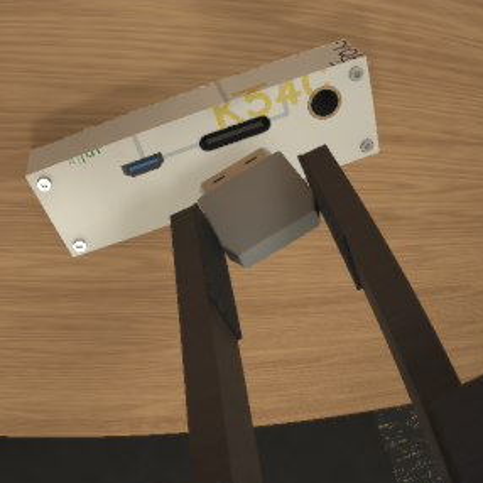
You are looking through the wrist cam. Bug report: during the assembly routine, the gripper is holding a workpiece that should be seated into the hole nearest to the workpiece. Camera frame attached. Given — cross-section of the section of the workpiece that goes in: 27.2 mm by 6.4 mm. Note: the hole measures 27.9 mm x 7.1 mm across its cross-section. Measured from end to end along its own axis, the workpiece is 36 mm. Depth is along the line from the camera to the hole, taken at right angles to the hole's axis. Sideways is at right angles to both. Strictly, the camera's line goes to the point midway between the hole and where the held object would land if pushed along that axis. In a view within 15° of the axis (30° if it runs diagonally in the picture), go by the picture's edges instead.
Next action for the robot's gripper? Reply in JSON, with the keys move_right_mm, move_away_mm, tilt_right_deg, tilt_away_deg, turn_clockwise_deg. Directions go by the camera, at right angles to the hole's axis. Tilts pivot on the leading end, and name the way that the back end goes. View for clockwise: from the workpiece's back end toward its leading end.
{"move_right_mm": 5.7, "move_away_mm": -0.1, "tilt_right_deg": -7, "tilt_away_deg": -7, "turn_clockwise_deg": 9}
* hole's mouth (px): (235, 133)
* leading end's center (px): (234, 171)
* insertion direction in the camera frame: [-0.06, -0.58, 0.81]
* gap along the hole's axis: 22.2 mm
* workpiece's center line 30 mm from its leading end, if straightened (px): (256, 225)
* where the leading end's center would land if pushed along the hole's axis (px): (221, 140)
